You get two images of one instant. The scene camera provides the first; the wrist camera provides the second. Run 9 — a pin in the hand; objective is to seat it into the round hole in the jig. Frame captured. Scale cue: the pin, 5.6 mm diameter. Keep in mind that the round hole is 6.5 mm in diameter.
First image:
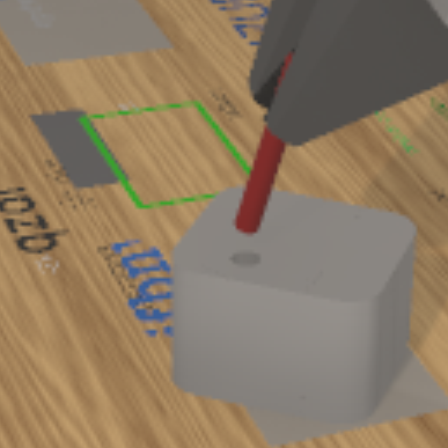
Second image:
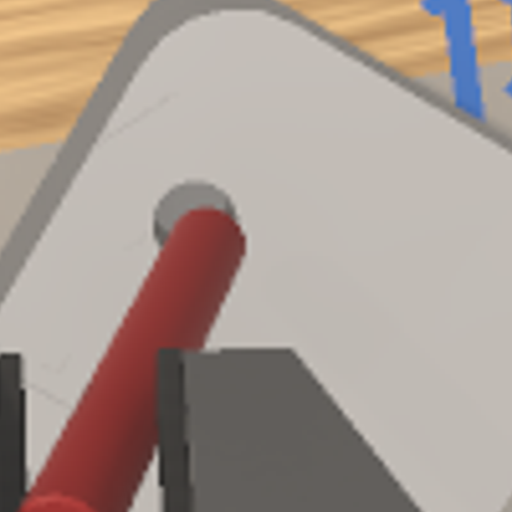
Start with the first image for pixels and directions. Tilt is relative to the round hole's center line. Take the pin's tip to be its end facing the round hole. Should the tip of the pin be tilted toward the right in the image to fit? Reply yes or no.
yes
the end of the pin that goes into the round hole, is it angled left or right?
left
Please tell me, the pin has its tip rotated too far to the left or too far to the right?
Too far to the left.
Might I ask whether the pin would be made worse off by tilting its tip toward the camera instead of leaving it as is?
No
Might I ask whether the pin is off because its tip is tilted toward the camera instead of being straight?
No
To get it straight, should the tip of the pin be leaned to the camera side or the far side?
Lean it 11° to the camera side.
